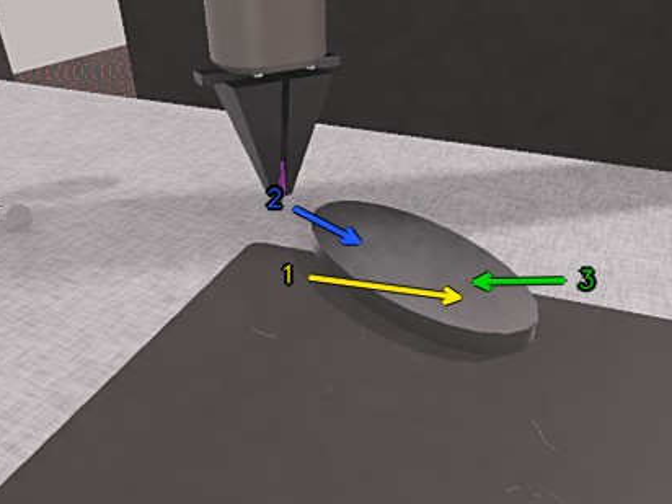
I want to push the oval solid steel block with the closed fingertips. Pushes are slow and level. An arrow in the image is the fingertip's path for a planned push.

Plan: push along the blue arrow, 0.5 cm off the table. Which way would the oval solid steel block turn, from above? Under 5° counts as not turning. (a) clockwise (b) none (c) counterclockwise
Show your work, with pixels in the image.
The push goes from [295, 209] to [357, 241].
In the image, it goes mostly right.
The center of mass is at [408, 264].
The push's line passes through the center of mass.
Pushing right, through the center of mass, slides it with almost no turn.
Answer: b
